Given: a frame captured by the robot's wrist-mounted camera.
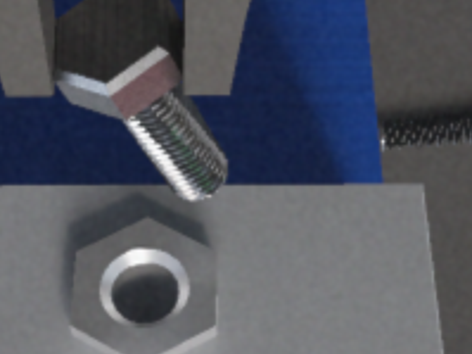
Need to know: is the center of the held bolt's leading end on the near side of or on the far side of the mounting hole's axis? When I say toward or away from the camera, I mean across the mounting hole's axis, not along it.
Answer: Far side
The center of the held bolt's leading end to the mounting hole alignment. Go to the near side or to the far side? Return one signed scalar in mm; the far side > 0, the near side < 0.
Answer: -10.4
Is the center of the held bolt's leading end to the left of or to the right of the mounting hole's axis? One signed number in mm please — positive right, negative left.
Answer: 8.1
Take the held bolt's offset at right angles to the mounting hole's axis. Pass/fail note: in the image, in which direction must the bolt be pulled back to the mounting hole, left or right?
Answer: Left
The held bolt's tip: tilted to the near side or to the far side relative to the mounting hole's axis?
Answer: Far side
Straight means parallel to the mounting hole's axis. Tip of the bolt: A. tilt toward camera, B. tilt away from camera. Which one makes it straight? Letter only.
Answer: A
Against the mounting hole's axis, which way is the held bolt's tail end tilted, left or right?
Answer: Left
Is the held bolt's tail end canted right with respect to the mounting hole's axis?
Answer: No
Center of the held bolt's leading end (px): (199, 173)
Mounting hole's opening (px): (144, 287)
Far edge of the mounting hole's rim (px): (142, 257)
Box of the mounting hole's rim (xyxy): [109, 257, 179, 318]
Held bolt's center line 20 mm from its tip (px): (144, 89)
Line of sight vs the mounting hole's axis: 29 degrees
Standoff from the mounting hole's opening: 8.9 mm
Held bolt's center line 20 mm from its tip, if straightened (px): (193, 69)
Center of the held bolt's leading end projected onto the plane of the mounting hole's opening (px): (200, 211)
